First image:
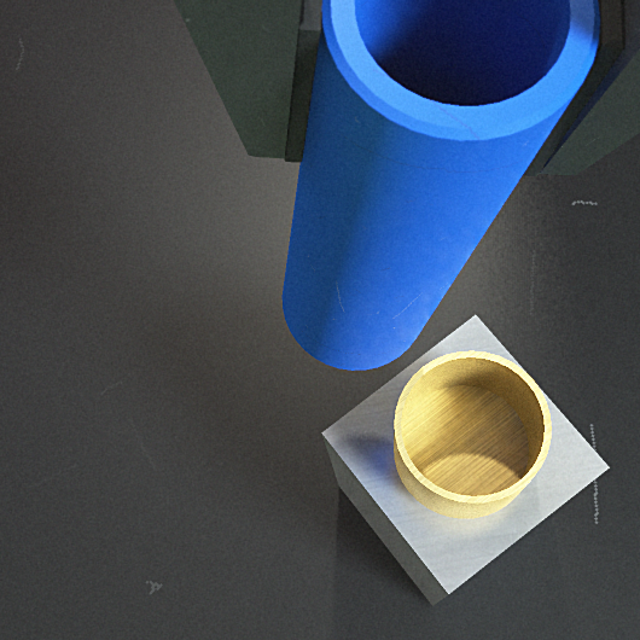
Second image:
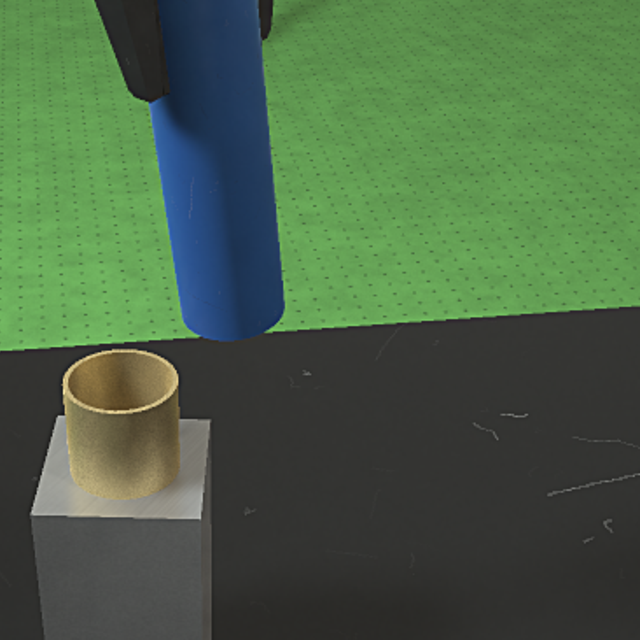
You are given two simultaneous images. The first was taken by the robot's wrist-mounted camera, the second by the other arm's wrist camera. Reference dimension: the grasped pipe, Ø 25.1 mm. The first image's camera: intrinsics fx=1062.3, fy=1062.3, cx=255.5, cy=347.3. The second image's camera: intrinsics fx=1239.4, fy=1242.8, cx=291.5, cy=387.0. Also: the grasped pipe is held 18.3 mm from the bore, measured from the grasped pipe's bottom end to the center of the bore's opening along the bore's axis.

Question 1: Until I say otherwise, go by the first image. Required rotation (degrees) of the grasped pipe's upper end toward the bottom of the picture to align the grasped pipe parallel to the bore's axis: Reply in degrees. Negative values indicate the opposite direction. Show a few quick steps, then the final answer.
Tip at (354, 300)
50 mm back along its center line: (395, 188)
If it were straight, that would be at (342, 181)
The difference has a component of 8.9 px toward the bottom of the picture
At about 7.23 px/mm, that's 8.9 / 7.23 = 1.2 mm
Its upper end leans asin(1.2 / 50) = 1° that way, so its tip points toward the top of the picture
Answer: -1

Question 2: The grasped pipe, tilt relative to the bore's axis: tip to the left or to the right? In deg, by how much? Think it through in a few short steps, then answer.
Tip at (354, 300)
50 mm back along its center line: (395, 188)
If it were straight, that would be at (342, 181)
The difference has a component of 53.1 px to the right
At about 7.87 px/mm, that's 53.1 / 7.87 = 6.7 mm
Its upper end leans asin(6.7 / 50) = 8° that way, so its tip points to the left
Answer: left, 8 degrees

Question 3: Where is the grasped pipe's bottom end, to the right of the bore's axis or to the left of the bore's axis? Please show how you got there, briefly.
Tip at (354, 300), bore at (472, 425)
Gap along the axis ≈ 18.3 mm
Pushed straight in, it lands at (357, 329)
Its miss has a component of 110.9 px to the left
Scale that way ≈ 5.42 px/mm
Offset = 110.9 / 5.42 = 20.5 mm
Answer: left

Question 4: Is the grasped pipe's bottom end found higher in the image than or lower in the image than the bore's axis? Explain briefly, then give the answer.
Tip at (354, 300), bore at (472, 425)
Gap along the axis ≈ 18.3 mm
Pushed straight in, it lands at (357, 329)
Its miss has a component of 99.4 px toward the top of the picture
Scale that way ≈ 5.22 px/mm
Offset = 99.4 / 5.22 = 19.0 mm
Answer: higher
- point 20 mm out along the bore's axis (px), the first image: (481, 402)
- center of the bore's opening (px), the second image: (120, 380)
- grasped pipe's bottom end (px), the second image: (233, 309)
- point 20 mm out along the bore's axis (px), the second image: (116, 310)
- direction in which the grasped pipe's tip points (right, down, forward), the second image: [0.07, 0.77, 0.64]
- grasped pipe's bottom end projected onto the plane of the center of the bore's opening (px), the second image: (233, 372)
